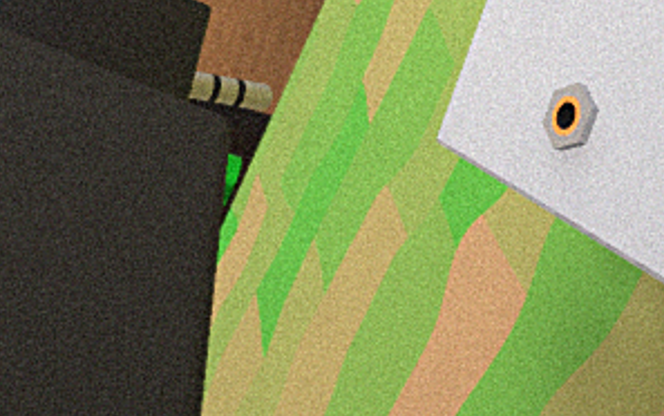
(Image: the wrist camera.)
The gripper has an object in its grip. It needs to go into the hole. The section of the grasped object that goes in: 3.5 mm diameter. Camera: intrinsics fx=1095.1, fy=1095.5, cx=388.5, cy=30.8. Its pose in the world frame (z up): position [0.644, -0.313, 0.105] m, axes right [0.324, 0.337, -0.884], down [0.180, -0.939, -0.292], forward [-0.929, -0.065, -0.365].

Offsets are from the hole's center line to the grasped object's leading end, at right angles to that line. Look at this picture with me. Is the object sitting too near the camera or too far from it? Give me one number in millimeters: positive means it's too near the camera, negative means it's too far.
-12.0 mm
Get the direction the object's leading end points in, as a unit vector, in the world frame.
[-0.16, 0.07, -0.99]
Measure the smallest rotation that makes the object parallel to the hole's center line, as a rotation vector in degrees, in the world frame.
[-4, 0, 1]
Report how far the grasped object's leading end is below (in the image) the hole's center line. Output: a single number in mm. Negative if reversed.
8.7
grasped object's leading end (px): [268, 98]
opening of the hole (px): [566, 115]
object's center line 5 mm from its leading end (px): [234, 92]
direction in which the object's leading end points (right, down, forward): [0.84, 0.20, 0.50]
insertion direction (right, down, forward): [0.82, 0.26, 0.51]
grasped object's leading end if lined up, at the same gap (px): [327, 44]
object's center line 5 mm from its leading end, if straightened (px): [235, 89]
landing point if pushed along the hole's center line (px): [500, 158]
